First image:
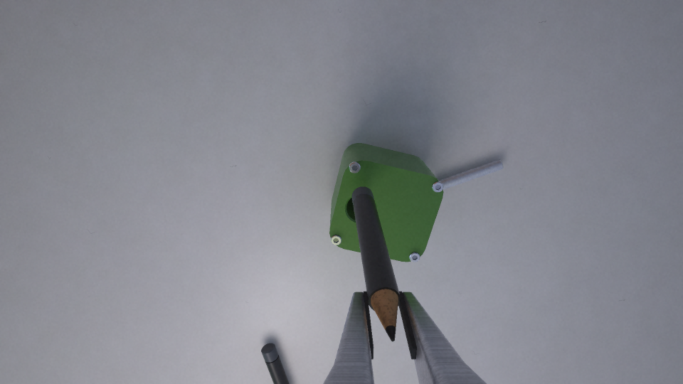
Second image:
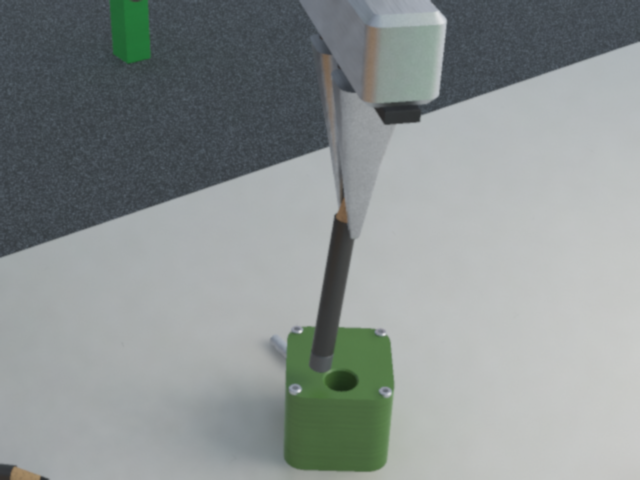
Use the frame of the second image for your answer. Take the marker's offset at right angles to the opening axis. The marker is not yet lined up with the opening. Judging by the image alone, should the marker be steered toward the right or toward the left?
Toward the right
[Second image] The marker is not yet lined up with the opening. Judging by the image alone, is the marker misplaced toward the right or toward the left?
Toward the left
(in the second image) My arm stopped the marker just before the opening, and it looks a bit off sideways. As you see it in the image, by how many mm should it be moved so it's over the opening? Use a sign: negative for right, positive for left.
-12 mm
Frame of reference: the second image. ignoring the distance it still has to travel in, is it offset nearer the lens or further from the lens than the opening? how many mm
nearer the lens, 3 mm
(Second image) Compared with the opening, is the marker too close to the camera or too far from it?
Too close
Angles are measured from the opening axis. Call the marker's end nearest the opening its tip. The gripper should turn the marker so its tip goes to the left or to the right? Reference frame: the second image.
So the tip goes to the right.
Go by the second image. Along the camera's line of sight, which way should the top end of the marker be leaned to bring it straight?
Toward the camera
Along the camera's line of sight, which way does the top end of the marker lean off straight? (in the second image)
Away from the camera
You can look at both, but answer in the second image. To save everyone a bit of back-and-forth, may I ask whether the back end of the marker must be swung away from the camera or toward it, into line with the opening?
Toward
